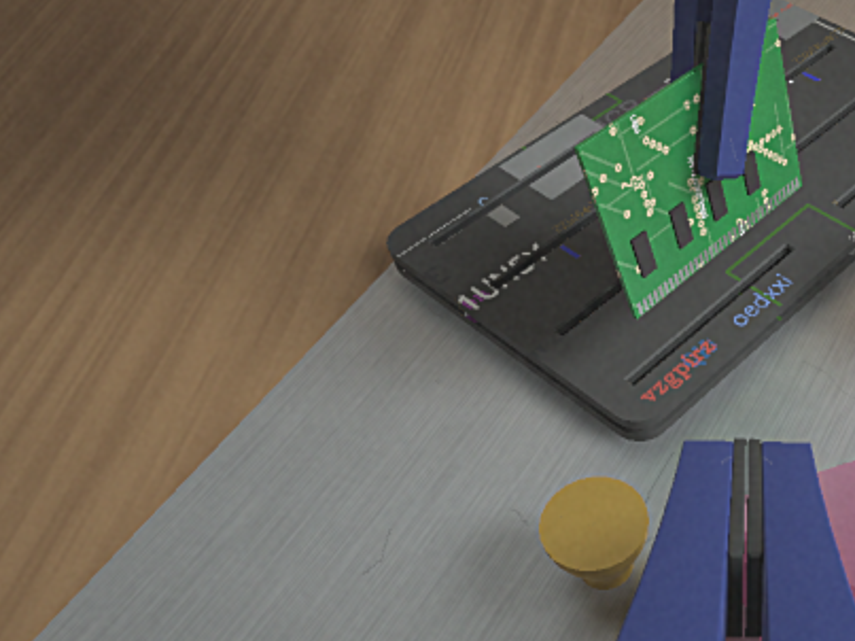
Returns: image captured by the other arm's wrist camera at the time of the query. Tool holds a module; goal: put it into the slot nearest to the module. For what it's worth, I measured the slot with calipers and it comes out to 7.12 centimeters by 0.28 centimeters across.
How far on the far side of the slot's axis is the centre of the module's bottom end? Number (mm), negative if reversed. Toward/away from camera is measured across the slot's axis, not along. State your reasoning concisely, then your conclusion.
Lower end at [722, 248], slot at [714, 310]
Gap along the axis ≈ 21.2 mm
Pushed straight in, it lands at [724, 301]
Its miss has a component of 8.5 px away from the camera
Scale that way ≈ 2.45 px/mm
Offset = 8.5 / 2.45 = 3.5 mm
Answer: 3.5
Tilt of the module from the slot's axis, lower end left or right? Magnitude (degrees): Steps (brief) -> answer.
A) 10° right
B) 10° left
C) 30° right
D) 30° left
Lower end at [722, 248]
30 mm back along its center line: [699, 150]
If it were straight, that would be at [719, 159]
The difference has a component of 19.9 px left
At about 3.92 px/mm, that's 19.9 / 3.92 = 5.1 mm
Its top leans asin(5.1 / 30) = 10° that way, so its lower end points right
Answer: A
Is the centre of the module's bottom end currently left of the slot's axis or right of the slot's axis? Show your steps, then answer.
Lower end at [722, 248], slot at [714, 310]
Gap along the axis ≈ 21.2 mm
Pushed straight in, it lands at [724, 301]
Its miss has a component of 10.7 px right
Scale that way ≈ 3.35 px/mm
Offset = 10.7 / 3.35 = 3.2 mm
Answer: Right
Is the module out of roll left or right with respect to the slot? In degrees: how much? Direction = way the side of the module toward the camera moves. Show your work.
Across its lower end, its midline runs from [638, 315] to [797, 188]
Matched to the slot, that would run from [638, 315] to [797, 188]
So it's rolled about 0°
Answer: 0°
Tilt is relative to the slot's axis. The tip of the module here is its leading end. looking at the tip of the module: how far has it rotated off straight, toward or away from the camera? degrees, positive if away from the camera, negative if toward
-9°
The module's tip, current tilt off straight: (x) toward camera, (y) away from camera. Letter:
x
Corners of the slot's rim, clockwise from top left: [627, 378], [785, 245], [792, 249], [634, 383]
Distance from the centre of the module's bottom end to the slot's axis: 4.7 mm
